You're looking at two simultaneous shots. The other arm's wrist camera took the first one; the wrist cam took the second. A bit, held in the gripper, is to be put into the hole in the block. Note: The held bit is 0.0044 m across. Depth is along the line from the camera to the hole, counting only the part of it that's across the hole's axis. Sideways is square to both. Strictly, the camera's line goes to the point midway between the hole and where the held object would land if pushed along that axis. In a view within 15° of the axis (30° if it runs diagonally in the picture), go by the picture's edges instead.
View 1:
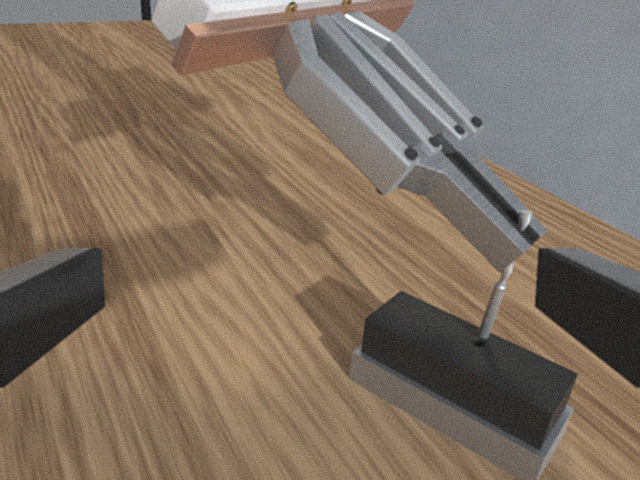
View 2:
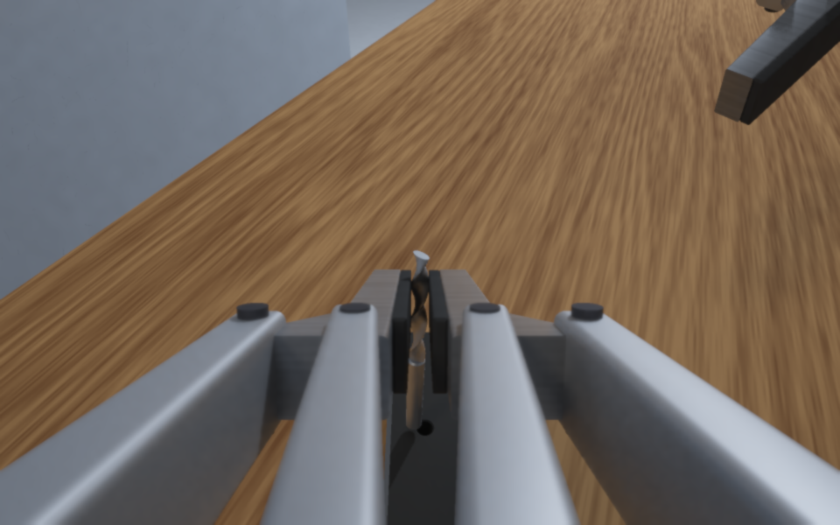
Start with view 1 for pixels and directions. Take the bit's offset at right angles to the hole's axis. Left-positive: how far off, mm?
-1 mm
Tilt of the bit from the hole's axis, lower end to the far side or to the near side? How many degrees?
3 degrees to the far side
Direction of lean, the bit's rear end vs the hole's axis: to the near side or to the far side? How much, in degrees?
3 degrees to the near side
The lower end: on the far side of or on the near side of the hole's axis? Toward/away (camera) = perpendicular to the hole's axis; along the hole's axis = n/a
Far side
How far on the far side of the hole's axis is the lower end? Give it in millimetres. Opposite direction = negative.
+3
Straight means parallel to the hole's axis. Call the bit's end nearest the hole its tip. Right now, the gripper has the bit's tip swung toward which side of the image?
Left
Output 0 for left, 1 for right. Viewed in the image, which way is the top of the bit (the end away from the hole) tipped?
1
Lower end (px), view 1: (482, 335)
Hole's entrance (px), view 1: (478, 342)
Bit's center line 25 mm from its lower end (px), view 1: (500, 286)
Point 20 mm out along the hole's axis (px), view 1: (489, 301)
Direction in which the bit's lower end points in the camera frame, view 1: [-0.11, 0.82, 0.56]
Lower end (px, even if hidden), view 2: (413, 424)
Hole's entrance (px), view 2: (424, 427)
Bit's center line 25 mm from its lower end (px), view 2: (416, 361)
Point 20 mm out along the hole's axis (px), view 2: (425, 383)
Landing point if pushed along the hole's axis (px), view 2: (413, 427)
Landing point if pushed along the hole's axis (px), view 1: (482, 338)
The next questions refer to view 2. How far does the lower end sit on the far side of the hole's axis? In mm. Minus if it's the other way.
0
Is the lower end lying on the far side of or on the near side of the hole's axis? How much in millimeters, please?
0 mm
